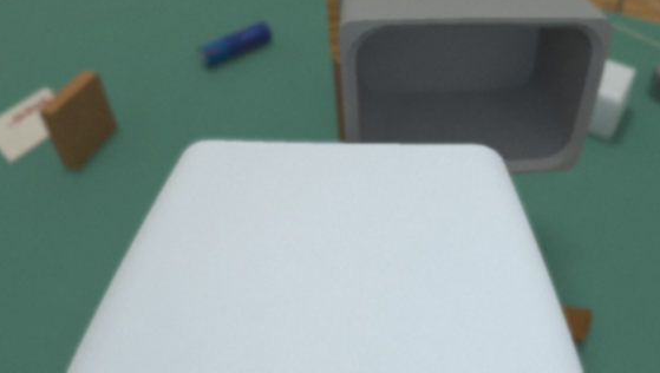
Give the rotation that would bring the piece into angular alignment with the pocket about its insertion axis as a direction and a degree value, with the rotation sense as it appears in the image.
anticlockwise 2 deg

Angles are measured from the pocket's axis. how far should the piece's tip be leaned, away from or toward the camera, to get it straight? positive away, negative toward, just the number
-7°

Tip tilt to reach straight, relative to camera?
7° toward the camera.

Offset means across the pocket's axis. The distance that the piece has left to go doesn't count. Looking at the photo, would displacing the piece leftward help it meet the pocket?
No

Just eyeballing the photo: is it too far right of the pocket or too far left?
It's too far left.

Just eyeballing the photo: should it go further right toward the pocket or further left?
It should go further right.
